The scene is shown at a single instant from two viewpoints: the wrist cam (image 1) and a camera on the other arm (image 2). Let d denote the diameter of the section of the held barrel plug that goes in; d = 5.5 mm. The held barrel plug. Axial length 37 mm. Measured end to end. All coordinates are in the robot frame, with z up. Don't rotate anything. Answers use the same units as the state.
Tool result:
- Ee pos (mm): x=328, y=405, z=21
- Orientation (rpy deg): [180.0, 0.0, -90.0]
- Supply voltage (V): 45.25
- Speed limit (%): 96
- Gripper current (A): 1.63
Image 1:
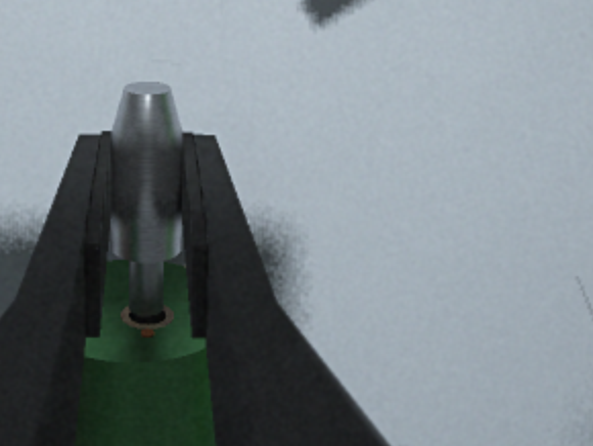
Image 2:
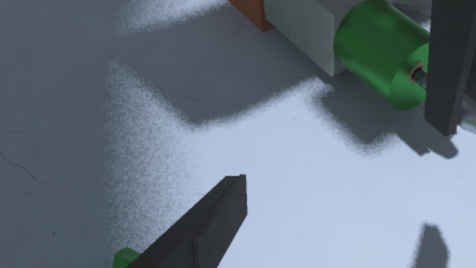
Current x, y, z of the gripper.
x=328, y=405, z=21
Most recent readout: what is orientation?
[180.0, 0.0, -90.0]
